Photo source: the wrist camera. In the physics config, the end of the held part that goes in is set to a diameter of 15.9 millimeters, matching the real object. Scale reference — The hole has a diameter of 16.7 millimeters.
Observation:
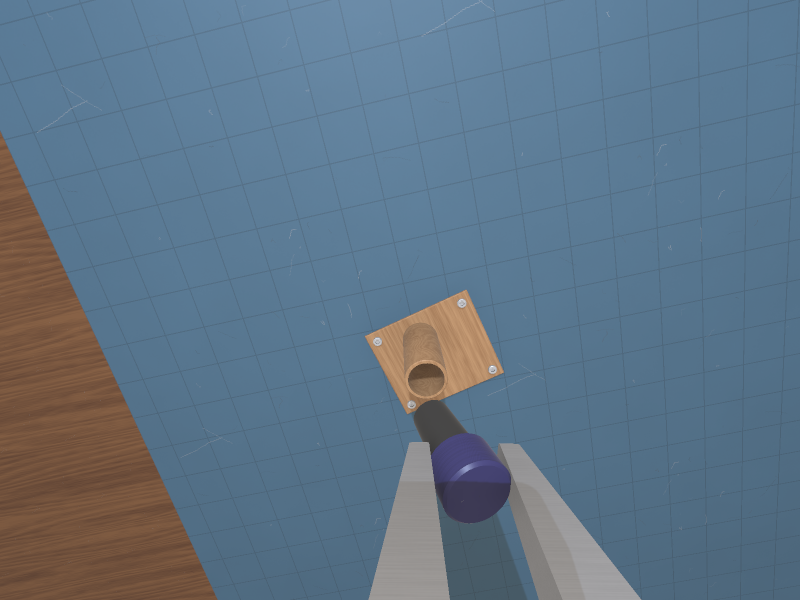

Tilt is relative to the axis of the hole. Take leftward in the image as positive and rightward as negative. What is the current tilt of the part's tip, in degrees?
14°
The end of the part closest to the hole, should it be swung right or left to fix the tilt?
It should be swung right.
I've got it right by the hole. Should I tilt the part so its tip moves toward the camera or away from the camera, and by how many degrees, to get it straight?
Tip away from the camera, 2°
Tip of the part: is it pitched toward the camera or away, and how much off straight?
Toward, 2°
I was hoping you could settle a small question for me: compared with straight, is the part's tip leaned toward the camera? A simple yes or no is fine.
Yes
